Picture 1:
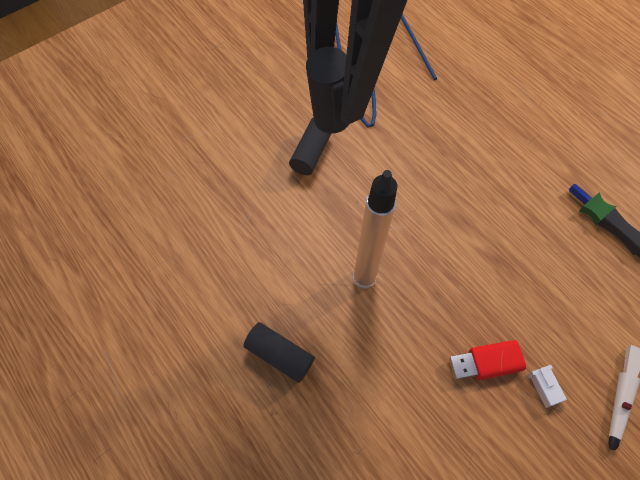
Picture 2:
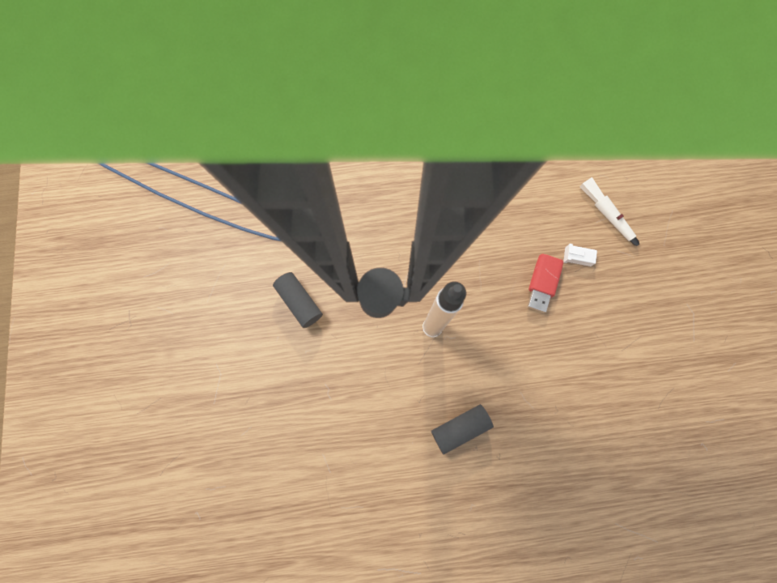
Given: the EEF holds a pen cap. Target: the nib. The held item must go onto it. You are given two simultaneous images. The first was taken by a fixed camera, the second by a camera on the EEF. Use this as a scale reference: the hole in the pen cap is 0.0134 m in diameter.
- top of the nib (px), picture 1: [387, 173]
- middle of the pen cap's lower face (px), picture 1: [332, 117]
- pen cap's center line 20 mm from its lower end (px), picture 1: [329, 89]
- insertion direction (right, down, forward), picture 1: [-0.01, 0.43, 0.90]
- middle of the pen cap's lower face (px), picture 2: [378, 299]
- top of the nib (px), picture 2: [457, 288]
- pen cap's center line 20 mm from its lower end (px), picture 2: [379, 294]
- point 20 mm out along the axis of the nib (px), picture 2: [465, 275]
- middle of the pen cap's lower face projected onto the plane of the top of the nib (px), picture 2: [378, 300]
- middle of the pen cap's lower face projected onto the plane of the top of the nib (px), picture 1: [332, 120]
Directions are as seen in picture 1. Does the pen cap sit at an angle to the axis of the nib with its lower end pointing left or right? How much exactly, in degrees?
4° right
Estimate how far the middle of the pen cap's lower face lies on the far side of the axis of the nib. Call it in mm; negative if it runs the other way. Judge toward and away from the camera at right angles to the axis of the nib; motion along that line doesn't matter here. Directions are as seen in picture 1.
23
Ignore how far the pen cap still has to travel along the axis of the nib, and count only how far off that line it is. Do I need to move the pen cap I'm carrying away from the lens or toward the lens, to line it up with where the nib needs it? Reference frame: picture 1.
I need to move it toward the lens.
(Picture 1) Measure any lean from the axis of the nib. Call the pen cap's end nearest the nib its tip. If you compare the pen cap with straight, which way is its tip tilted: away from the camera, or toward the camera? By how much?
Away from the camera, 6 degrees
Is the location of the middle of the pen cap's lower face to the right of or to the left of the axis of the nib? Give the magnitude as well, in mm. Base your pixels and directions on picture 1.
25 mm left
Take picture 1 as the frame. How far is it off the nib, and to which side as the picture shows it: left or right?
25 mm to the left
